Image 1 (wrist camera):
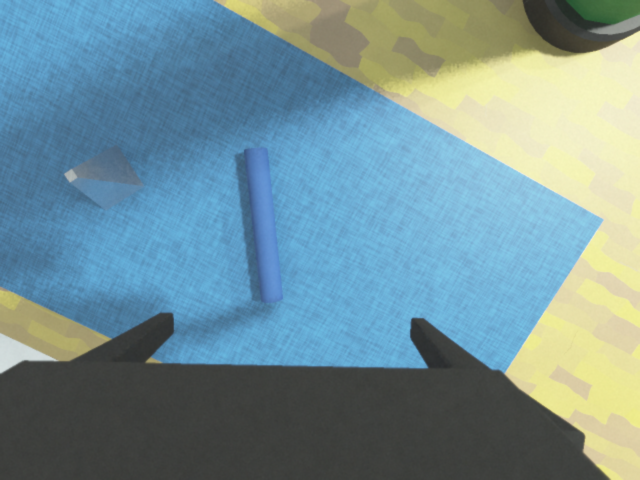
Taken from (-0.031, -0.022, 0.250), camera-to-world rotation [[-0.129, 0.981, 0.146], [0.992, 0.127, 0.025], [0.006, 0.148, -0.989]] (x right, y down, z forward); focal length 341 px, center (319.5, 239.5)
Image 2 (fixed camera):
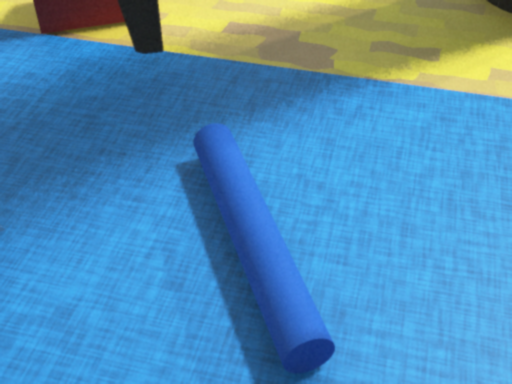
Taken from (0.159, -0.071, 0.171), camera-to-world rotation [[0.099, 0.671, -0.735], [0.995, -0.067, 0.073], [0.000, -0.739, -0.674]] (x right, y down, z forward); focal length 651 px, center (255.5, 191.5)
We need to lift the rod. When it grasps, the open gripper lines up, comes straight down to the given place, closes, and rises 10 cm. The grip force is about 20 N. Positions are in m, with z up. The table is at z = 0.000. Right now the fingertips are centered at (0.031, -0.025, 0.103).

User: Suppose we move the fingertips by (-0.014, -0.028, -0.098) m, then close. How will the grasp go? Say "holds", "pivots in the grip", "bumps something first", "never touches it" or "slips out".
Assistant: holds

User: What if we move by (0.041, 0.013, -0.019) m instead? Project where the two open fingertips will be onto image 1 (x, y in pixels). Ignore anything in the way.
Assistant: (209, 384) and (412, 388)

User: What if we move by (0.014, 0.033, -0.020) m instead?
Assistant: (251, 341) and (457, 345)
